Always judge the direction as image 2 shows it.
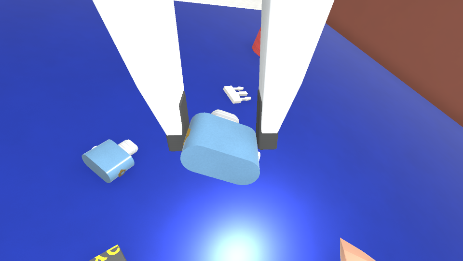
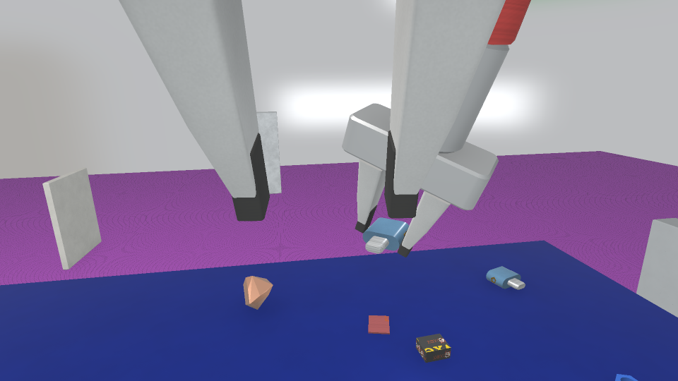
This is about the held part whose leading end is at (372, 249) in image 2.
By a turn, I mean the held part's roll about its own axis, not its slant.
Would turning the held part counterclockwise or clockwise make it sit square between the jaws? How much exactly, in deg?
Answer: Clockwise, 22°
